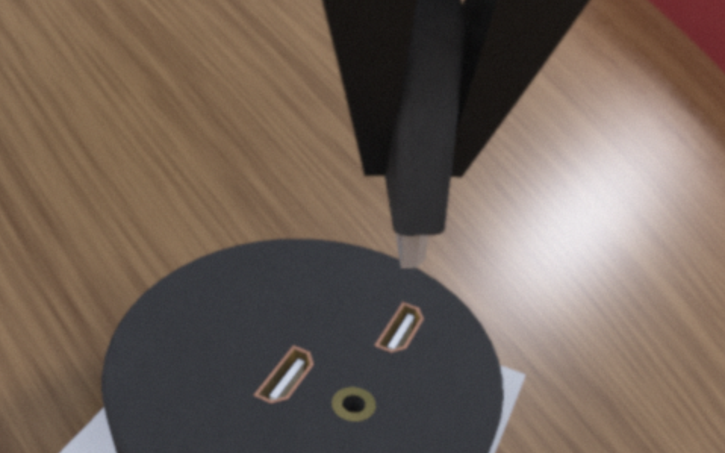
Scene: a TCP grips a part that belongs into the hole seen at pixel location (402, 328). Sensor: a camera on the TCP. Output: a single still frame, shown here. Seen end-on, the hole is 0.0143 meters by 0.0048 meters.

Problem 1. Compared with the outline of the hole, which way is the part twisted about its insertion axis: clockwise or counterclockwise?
It's twisted counterclockwise.

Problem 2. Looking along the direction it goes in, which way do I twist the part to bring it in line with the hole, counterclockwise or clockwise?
Twist it 28.5° clockwise.

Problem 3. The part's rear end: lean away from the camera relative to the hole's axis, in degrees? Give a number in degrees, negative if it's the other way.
-3.2

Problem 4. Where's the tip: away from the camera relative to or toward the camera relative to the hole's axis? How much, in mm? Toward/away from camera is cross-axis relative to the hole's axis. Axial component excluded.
Toward, 10.5 mm

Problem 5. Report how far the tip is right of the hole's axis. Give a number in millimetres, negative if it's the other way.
-1.4

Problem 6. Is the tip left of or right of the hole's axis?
Left

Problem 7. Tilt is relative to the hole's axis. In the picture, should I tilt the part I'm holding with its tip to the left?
Yes

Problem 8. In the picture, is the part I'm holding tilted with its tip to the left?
No
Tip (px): [409, 242]
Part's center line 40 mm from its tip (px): [423, 24]
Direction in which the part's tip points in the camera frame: [0.04, 0.76, 0.65]

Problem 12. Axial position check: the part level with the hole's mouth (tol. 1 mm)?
No
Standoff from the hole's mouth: 30.4 mm
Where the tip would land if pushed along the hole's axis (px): [388, 361]
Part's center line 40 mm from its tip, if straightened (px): [440, 21]
